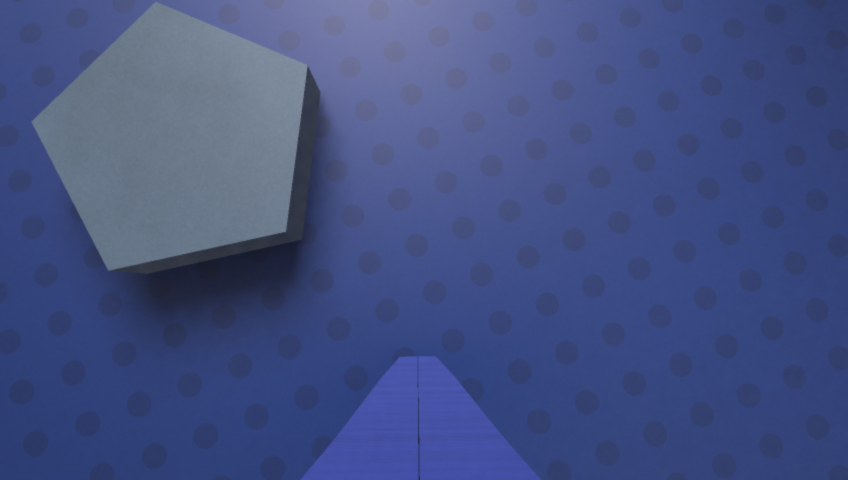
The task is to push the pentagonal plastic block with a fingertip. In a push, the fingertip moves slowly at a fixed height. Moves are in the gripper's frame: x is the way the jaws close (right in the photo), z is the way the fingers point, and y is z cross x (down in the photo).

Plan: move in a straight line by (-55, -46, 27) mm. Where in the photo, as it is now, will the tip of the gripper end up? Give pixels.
(212, 163)

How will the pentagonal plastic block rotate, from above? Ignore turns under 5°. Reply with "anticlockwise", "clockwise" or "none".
none

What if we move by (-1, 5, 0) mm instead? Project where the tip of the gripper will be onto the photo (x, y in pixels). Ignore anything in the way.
(414, 381)

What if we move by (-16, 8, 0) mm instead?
(357, 390)

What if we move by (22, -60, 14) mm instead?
(507, 116)

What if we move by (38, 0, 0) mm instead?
(565, 362)
